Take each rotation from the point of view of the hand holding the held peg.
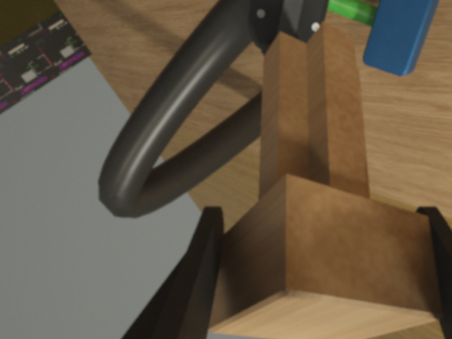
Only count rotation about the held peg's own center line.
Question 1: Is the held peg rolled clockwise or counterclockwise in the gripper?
Clockwise
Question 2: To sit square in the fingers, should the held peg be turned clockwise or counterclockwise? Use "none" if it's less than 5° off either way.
Counterclockwise
